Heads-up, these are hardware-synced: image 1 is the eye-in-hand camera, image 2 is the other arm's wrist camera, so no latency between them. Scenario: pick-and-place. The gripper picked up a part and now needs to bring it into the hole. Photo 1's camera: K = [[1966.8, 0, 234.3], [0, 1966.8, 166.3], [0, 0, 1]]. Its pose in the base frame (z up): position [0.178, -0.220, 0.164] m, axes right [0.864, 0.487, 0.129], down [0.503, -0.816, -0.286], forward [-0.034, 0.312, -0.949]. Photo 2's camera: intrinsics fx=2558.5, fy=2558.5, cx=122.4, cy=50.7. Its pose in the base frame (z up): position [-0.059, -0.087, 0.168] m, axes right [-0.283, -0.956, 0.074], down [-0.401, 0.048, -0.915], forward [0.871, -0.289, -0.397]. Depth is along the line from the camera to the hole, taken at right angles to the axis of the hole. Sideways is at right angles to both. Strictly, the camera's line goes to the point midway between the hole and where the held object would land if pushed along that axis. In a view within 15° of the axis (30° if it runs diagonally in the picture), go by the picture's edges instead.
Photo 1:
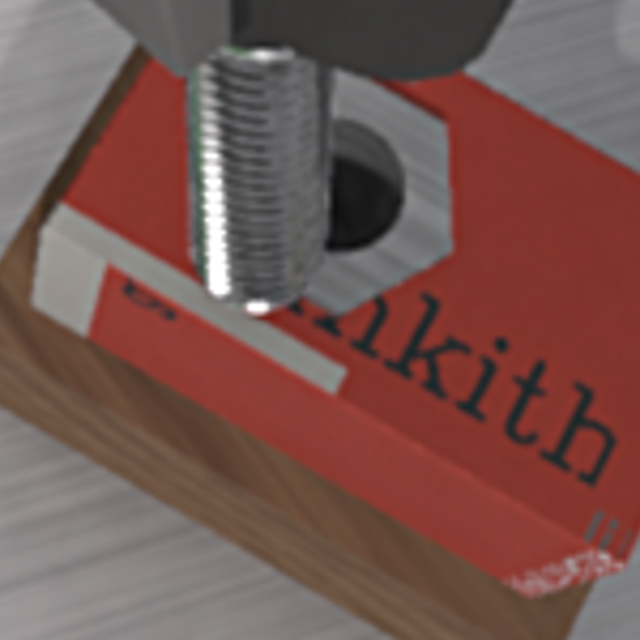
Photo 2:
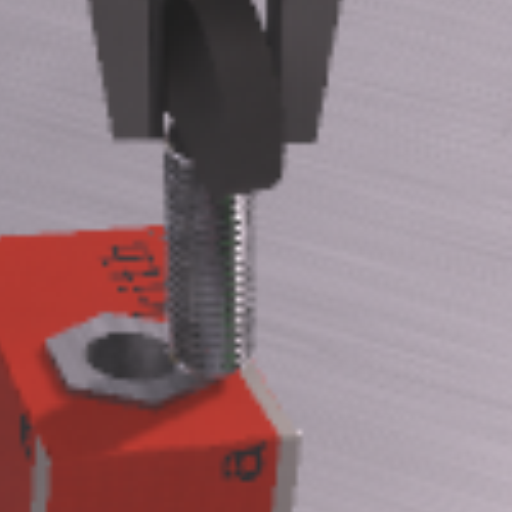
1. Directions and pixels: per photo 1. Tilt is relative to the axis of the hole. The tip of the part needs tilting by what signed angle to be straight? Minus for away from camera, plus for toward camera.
-9.7°
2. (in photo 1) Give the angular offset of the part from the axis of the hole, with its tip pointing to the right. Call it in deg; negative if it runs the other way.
14.0
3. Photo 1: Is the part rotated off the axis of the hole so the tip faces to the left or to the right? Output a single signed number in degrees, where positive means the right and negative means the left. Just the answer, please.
14.0
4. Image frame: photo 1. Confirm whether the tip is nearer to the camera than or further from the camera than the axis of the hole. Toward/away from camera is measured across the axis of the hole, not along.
Nearer
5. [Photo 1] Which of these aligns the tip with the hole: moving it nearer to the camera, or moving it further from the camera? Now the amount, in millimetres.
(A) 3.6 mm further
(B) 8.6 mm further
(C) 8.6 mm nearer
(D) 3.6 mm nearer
B
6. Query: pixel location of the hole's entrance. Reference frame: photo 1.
[336, 184]
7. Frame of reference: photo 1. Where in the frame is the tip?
[257, 255]
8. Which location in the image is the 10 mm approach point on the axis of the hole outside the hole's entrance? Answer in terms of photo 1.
[361, 146]
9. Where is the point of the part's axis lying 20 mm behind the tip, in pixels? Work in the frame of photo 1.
[260, 106]
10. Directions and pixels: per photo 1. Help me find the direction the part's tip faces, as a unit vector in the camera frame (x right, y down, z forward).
[0.00, 0.53, 0.85]
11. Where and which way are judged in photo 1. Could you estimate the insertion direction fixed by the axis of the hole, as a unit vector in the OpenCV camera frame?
[-0.13, 0.29, 0.95]
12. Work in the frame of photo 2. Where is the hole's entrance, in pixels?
[131, 356]
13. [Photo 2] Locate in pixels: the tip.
[210, 349]
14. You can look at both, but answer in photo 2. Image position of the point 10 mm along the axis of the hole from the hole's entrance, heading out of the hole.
[138, 278]
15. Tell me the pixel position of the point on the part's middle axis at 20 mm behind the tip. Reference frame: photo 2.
[209, 221]
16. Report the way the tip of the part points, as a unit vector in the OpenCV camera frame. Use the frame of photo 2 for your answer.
[0.02, 0.77, 0.64]
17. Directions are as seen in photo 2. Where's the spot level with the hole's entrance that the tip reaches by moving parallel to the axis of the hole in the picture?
[208, 361]
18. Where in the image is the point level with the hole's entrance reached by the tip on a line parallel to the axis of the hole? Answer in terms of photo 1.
[254, 260]
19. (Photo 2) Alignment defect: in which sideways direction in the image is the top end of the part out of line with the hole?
Left
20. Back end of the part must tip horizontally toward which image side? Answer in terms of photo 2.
Right
